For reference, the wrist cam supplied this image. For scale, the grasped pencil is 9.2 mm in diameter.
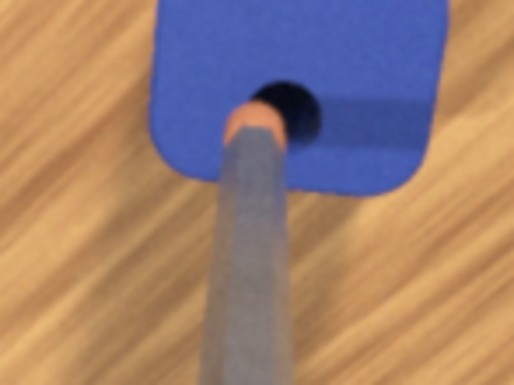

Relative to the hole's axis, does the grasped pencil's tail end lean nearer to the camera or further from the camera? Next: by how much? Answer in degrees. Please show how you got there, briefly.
Leading end at (254, 129)
50 mm back along its center line: (250, 255)
If it were straight, that would be at (249, 253)
The difference has a component of 1.2 px further from the camera
At about 7.77 px/mm, that's 1.2 / 7.77 = 0.2 mm
Its tail end leans asin(0.2 / 50) = 0° that way
=> 0 degrees
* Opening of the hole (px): (283, 118)
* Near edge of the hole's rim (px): (283, 80)
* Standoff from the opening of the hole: 6.1 mm
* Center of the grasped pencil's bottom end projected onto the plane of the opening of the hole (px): (255, 118)
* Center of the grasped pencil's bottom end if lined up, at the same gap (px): (283, 129)
